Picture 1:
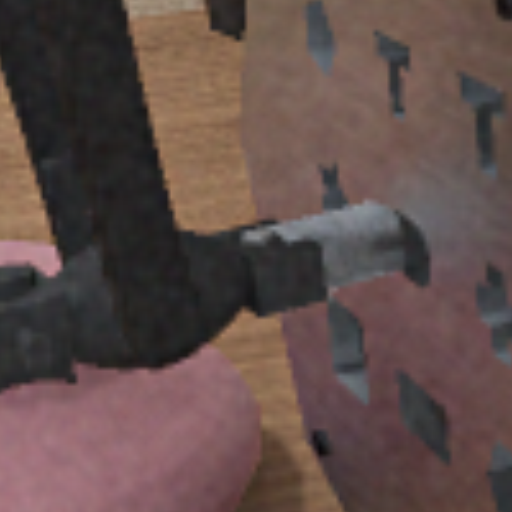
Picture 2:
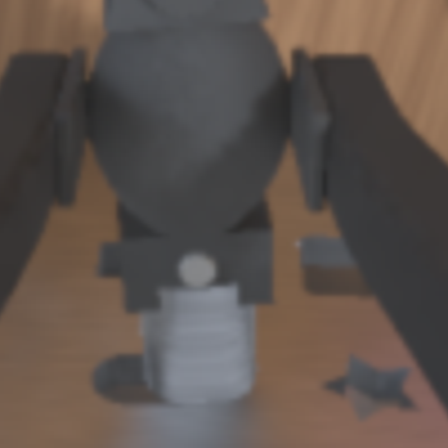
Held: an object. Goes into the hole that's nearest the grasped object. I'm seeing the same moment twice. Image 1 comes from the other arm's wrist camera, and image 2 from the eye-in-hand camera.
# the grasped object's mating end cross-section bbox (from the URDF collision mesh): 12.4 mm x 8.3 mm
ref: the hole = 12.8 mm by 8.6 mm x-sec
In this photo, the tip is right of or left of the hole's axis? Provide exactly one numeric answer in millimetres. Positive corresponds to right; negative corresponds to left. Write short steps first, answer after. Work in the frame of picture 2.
Tip at [201, 378], hole at [147, 379]
Gap along the axis ≈ 0.5 mm
Pushed straight in, it lands at [200, 381]
Its miss has a component of 53.7 px right
Scale that way ≈ 8.89 px/mm
Offset = 53.7 / 8.89 = 6.0 mm
=> 6.0
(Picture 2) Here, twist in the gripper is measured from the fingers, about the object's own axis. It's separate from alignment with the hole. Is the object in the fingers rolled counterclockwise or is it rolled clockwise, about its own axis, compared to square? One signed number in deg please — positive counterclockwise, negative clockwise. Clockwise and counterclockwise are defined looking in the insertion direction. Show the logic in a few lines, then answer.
Across its tip, its midline runs from [149, 381] to [253, 374]
Square in the fingers, that would run from [149, 379] to [253, 377]
So it's rolled about 3° counterclockwise
=> 3
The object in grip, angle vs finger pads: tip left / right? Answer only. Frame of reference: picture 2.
Right
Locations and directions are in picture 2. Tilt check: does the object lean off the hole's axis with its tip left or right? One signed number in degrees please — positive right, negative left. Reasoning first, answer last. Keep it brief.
Tip at [201, 378]
30 mm back along its center line: [190, 149]
If it were straight, that would be at [205, 148]
The difference has a component of 15.6 px left
At about 10.1 px/mm, that's 15.6 / 10.1 = 1.5 mm
Its back end leans asin(1.5 / 30) = 3° that way, so its tip points right
=> 3
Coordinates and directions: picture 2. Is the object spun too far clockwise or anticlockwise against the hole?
anticlockwise
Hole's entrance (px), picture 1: [409, 249]
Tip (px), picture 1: [386, 235]
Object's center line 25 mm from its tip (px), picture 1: [211, 280]
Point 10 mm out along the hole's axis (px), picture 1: [338, 266]
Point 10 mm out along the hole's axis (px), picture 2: [146, 309]
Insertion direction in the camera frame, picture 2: [0.04, 0.85, 0.52]
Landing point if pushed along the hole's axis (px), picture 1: [389, 234]
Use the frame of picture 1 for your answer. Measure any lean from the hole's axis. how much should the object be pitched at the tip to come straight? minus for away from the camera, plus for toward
+3°
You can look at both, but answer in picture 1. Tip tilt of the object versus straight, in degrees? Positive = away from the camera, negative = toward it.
+3°
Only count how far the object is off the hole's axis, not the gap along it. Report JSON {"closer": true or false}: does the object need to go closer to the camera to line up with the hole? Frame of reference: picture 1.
{"closer": true}
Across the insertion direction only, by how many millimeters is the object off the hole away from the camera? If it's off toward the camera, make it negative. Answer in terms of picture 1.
+5.6 mm
